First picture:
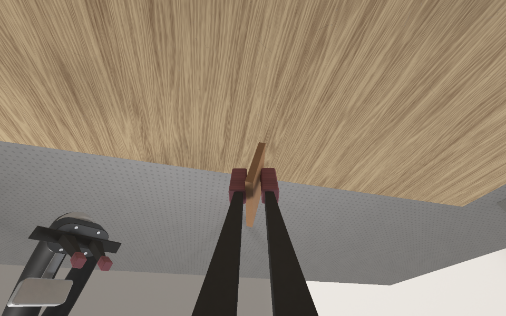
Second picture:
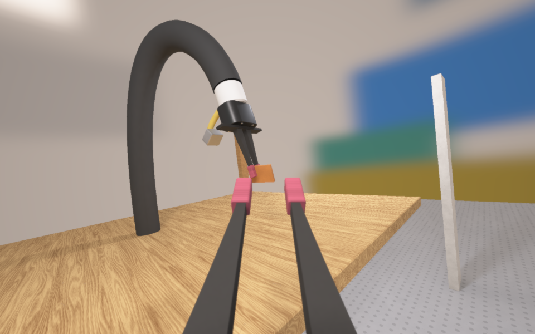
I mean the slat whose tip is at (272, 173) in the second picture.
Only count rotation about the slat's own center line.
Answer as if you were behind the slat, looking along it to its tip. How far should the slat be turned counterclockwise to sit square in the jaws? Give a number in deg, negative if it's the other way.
+14
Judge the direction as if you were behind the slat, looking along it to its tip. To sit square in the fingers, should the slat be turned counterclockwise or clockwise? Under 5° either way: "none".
counterclockwise
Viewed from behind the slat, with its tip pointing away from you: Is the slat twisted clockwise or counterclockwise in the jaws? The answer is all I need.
clockwise
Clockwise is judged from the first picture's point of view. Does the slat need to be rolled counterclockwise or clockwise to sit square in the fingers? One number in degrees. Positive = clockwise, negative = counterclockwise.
-14
